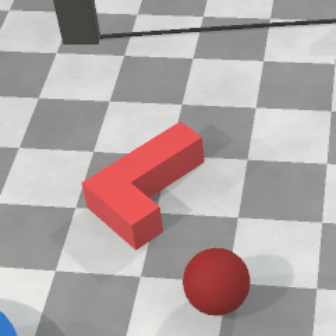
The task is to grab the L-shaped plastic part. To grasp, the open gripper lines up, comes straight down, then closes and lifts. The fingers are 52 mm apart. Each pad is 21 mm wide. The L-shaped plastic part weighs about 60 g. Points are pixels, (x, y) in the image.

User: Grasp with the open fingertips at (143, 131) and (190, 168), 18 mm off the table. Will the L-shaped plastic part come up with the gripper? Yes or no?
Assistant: Yes
